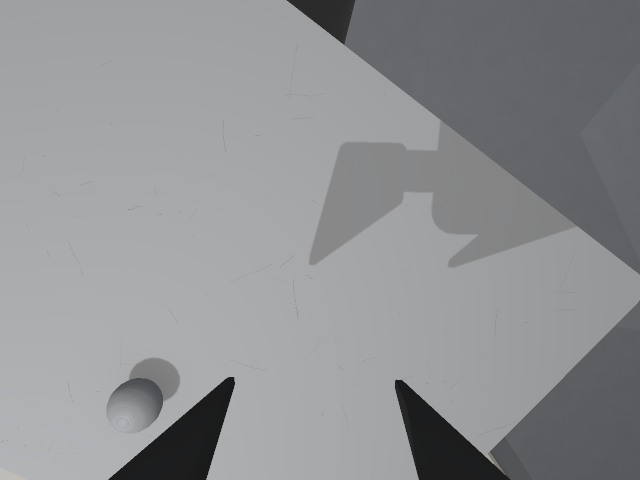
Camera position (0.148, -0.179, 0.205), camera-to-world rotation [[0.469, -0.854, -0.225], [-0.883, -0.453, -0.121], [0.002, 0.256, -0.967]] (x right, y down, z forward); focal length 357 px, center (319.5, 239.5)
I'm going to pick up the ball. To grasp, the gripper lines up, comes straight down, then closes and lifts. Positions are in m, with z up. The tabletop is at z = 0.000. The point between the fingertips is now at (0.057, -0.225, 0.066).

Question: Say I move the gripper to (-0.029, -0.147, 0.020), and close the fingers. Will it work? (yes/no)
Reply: no

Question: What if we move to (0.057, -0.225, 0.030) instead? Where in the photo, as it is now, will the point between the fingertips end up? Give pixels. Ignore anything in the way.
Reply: (315, 339)

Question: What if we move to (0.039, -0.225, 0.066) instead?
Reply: (297, 410)

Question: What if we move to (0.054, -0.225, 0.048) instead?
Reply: (313, 362)

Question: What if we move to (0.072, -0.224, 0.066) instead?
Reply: (329, 353)

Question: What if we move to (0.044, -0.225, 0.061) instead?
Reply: (302, 395)

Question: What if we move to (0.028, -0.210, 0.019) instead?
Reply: (270, 356)

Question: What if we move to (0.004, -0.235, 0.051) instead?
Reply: (284, 446)
